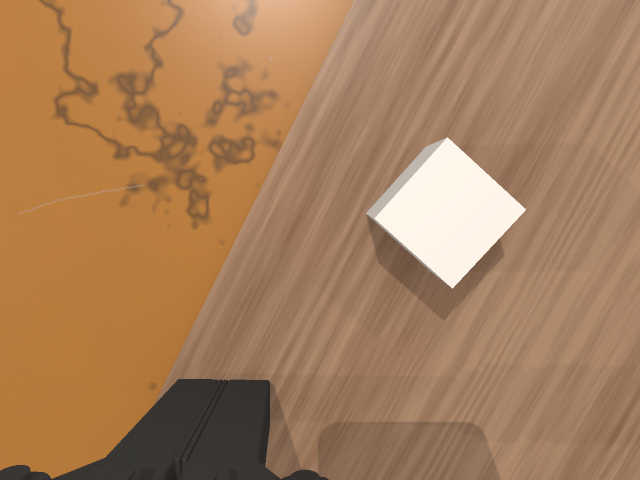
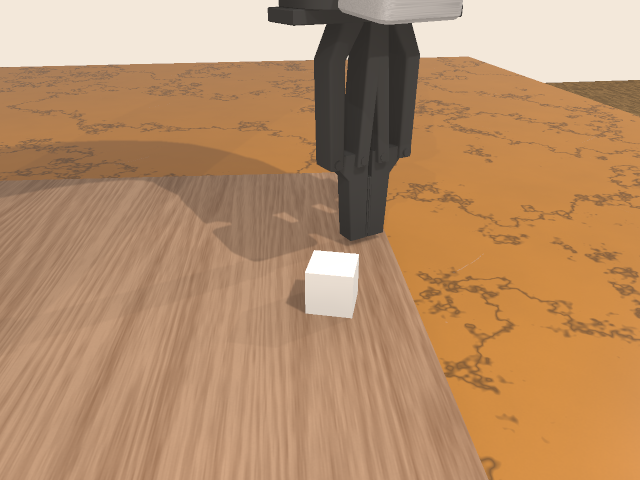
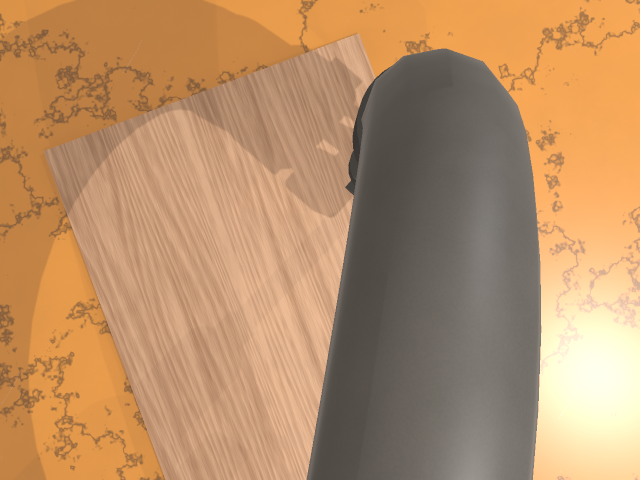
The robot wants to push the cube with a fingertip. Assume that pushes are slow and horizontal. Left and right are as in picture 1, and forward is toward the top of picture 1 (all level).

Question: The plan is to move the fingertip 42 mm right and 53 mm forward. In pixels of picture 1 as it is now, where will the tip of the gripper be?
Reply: (407, 175)

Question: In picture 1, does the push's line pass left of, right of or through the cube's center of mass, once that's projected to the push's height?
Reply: Left of it

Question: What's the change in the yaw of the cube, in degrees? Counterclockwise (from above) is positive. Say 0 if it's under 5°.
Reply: -49
